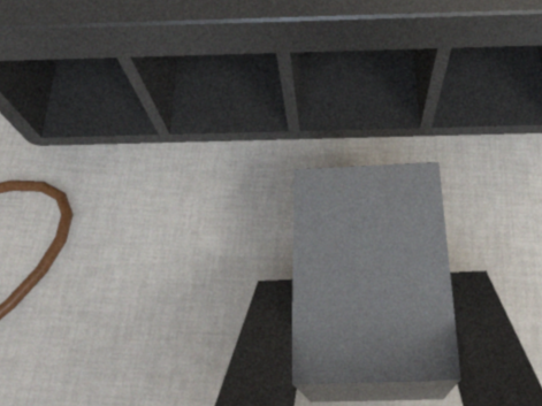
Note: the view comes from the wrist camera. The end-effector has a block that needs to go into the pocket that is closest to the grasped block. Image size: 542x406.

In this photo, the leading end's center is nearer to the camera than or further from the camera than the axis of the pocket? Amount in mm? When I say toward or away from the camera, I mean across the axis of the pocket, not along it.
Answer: 5.2 mm nearer
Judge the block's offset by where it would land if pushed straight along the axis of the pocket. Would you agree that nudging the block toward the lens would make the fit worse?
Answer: Yes
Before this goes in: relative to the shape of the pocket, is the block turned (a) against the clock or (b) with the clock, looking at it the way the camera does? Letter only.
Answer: a
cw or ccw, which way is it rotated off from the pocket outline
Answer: ccw
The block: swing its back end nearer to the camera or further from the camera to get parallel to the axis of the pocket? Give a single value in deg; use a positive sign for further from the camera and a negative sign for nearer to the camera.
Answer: 0
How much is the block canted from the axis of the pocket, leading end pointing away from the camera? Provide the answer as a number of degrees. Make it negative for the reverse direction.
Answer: 0
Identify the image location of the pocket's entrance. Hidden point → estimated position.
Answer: (361, 94)
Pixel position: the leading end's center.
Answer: (367, 196)
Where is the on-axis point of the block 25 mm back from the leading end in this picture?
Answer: (370, 268)
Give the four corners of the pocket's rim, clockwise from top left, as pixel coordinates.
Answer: (289, 52), (438, 48), (420, 128), (299, 131)
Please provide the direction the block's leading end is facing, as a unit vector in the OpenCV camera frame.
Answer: [-0.01, -0.92, 0.39]
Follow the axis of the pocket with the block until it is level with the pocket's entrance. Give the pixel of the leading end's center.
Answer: (362, 85)
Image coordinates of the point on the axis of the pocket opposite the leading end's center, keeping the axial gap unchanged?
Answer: (366, 203)
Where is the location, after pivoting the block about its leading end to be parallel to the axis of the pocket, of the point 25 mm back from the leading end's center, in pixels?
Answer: (370, 268)
